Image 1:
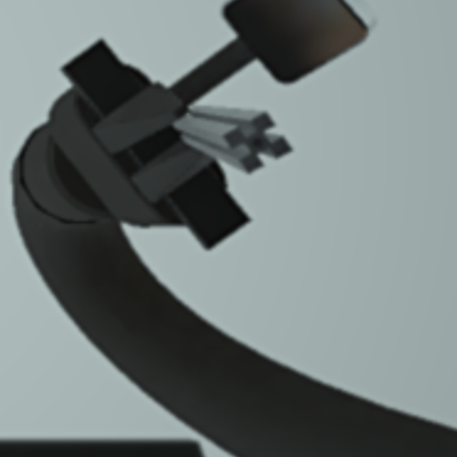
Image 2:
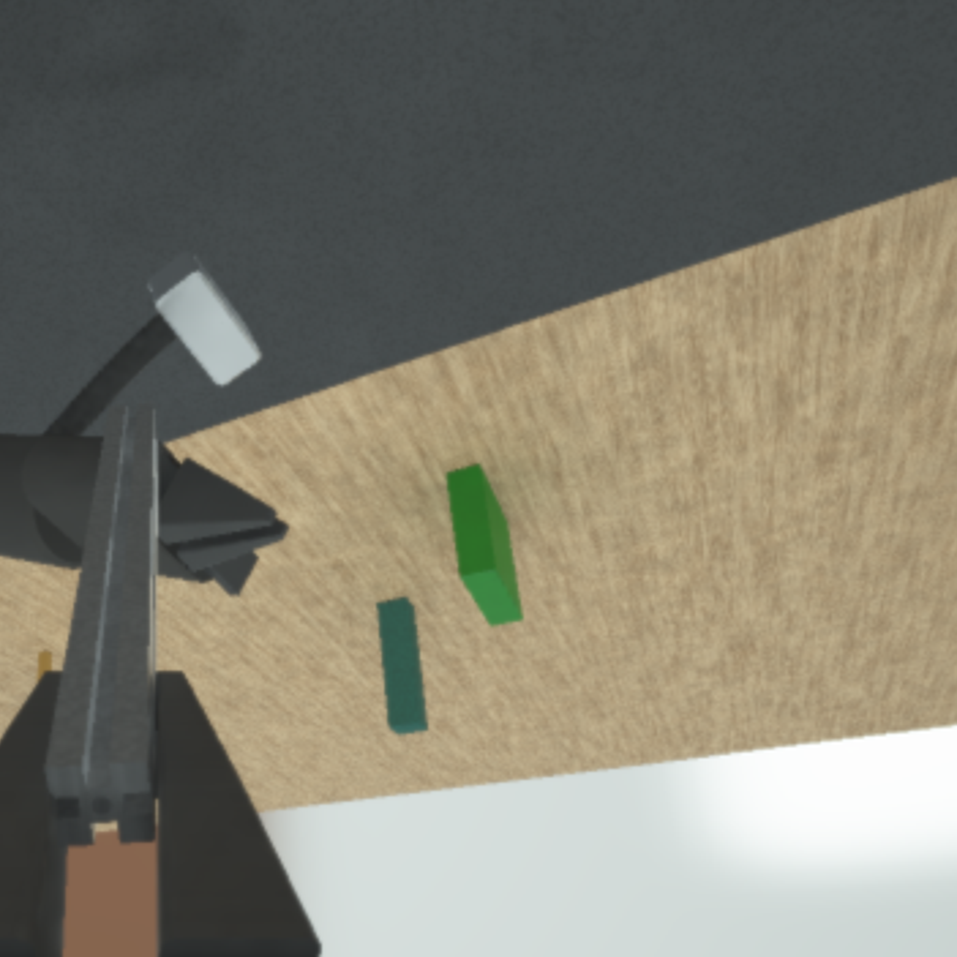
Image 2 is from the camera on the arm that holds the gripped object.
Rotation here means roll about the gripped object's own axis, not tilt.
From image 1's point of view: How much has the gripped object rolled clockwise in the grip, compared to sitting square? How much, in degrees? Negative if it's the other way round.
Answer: +5
